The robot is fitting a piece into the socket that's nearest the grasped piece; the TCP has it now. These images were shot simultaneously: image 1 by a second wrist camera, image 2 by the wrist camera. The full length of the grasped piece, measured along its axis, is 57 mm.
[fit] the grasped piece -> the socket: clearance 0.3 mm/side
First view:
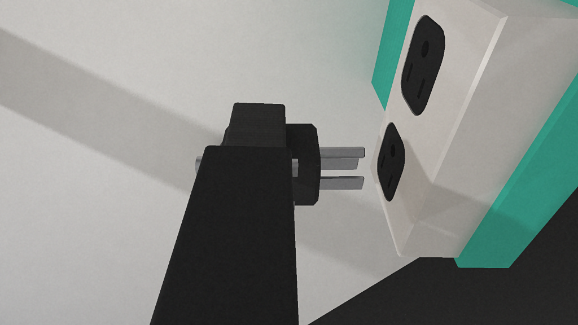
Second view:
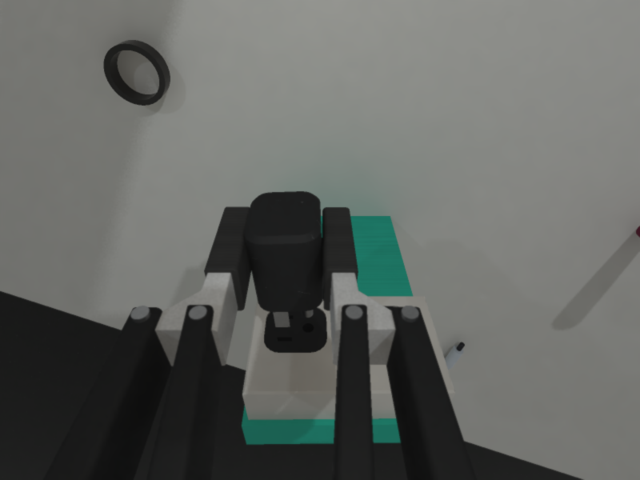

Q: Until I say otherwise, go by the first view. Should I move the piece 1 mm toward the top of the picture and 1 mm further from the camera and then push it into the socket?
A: Yes. It's already straight, so go ahead.

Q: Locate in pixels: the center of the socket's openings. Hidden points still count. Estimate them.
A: [389, 161]

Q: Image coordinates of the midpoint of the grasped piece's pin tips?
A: [362, 163]

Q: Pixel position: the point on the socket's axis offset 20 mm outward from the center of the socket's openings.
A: [342, 160]

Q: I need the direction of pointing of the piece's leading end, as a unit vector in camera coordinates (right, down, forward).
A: [1.00, -0.01, 0.01]

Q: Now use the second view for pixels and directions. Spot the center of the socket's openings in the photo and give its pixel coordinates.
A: [295, 327]

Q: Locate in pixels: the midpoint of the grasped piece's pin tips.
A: [295, 314]

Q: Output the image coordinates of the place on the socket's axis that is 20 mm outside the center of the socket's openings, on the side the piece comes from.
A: [294, 300]

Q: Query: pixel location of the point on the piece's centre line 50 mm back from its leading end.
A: [285, 227]

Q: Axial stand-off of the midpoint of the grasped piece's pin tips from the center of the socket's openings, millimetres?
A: 12 mm

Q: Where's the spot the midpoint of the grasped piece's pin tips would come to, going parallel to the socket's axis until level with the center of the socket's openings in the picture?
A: [295, 330]

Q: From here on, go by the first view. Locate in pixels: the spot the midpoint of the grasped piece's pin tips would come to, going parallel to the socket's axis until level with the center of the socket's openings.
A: [390, 164]

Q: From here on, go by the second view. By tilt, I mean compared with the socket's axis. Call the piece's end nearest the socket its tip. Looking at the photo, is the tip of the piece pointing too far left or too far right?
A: It's pointing too far right.

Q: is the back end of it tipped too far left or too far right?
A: left
